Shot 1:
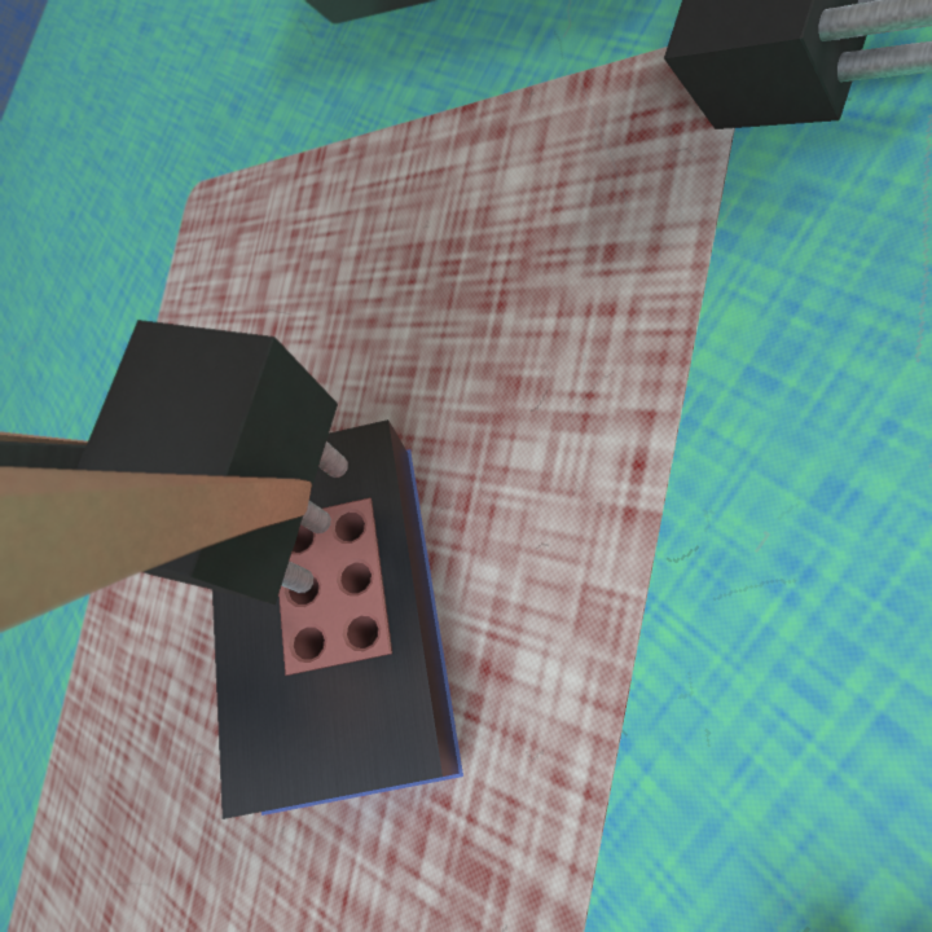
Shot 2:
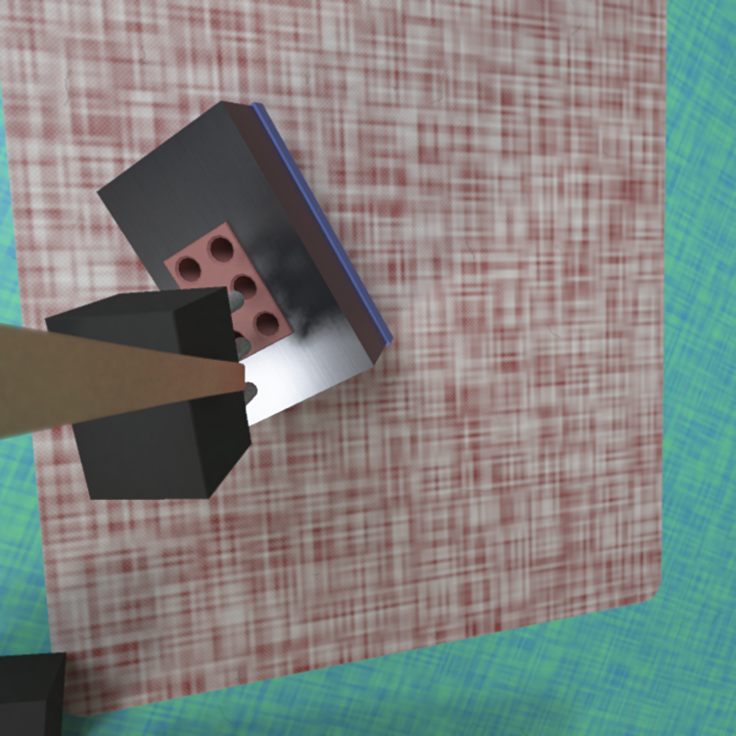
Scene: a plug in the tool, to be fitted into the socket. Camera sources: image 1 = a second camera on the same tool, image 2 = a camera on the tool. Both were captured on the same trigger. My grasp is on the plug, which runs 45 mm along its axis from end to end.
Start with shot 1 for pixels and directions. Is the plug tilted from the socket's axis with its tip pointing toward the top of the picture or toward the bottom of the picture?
up
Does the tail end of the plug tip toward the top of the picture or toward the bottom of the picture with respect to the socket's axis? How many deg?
down, 2 degrees
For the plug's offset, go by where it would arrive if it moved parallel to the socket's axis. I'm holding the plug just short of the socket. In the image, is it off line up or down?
up
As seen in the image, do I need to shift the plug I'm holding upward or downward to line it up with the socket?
downward
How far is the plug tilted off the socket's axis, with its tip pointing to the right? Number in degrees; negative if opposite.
4
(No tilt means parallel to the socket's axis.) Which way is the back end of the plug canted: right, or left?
It's canted left.
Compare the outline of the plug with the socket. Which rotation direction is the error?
Clockwise
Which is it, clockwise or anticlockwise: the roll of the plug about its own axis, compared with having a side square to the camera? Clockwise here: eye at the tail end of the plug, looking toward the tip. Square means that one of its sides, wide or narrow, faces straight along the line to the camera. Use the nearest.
anticlockwise
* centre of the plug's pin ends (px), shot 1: (293, 517)
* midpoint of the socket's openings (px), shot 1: (328, 582)
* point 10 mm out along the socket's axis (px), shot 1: (313, 572)
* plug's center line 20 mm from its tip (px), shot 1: (245, 487)
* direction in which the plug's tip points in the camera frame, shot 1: [0.22, 0.33, 0.92]
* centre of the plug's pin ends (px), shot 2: (220, 347)
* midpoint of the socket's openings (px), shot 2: (227, 297)
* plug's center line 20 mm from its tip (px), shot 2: (186, 370)
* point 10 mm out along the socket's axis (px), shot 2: (211, 306)
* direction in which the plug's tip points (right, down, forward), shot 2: [0.14, -0.30, 0.94]
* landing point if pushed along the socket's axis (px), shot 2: (247, 327)
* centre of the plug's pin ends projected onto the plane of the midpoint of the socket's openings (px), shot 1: (322, 540)
